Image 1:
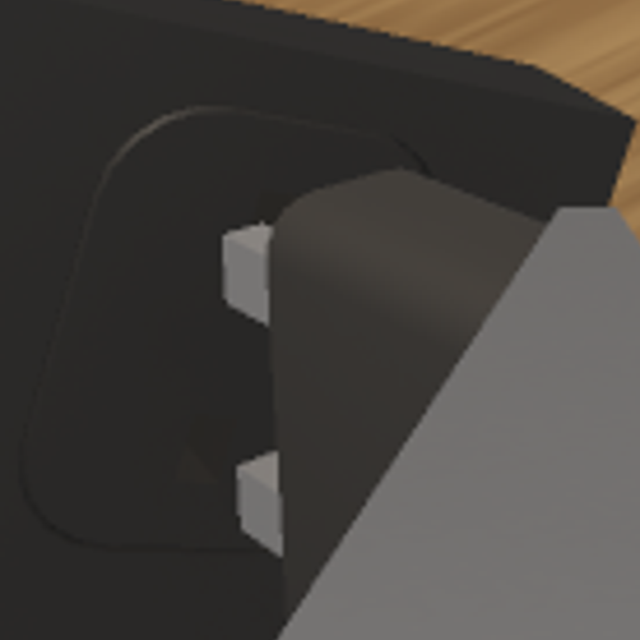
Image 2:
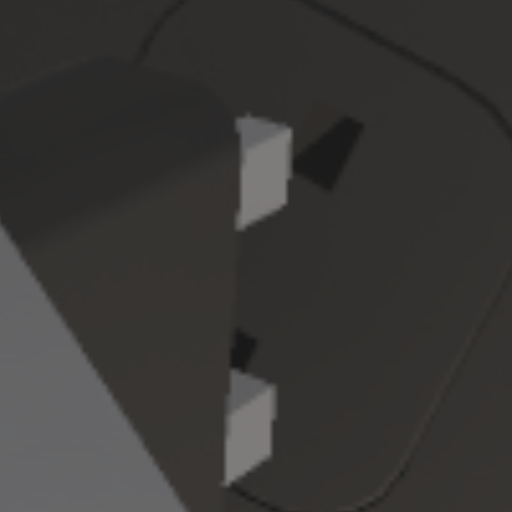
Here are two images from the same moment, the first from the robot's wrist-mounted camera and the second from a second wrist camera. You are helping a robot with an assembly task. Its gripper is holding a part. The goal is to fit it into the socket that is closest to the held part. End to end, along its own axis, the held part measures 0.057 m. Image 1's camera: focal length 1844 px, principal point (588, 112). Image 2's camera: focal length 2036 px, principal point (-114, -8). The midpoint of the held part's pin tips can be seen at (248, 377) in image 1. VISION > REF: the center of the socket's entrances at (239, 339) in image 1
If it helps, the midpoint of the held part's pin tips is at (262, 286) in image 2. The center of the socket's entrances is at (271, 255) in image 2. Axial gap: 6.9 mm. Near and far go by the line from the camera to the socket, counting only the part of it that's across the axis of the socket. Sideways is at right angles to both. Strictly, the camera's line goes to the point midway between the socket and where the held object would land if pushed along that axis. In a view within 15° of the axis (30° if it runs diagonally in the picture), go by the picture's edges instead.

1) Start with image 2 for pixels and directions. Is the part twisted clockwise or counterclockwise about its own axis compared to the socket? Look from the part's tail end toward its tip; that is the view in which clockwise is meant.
Counterclockwise

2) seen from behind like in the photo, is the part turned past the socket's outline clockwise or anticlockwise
anticlockwise

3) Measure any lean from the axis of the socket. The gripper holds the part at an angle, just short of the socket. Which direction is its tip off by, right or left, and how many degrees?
Right, 11.5 degrees
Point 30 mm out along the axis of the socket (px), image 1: (382, 488)
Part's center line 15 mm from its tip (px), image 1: (349, 435)
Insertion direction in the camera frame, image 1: [-0.52, -0.29, 0.80]
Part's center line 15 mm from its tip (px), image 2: (150, 351)
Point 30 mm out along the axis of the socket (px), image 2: (115, 394)
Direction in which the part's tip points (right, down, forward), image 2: [0.68, -0.22, 0.70]
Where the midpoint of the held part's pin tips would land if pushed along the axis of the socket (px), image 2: (293, 257)
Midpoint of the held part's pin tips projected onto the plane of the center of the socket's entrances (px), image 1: (219, 346)

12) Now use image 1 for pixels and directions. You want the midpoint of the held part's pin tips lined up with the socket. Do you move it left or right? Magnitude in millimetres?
Right, 1.7 mm
